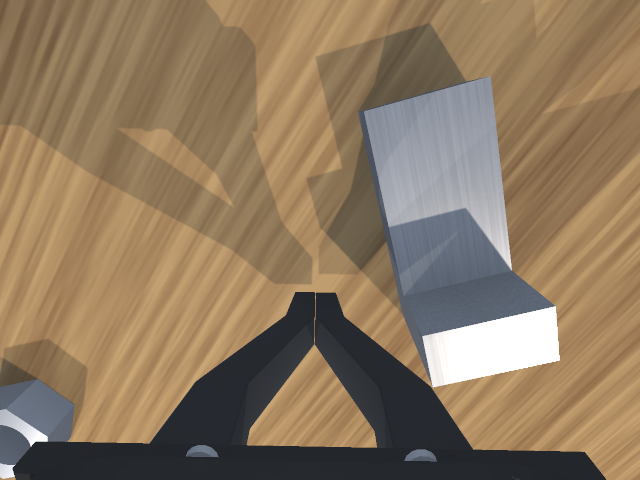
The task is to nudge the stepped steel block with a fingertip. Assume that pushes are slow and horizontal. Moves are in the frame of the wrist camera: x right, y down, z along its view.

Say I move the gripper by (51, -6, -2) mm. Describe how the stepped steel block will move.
It slides, and turns counterclockwise by about 45° (seen from above).
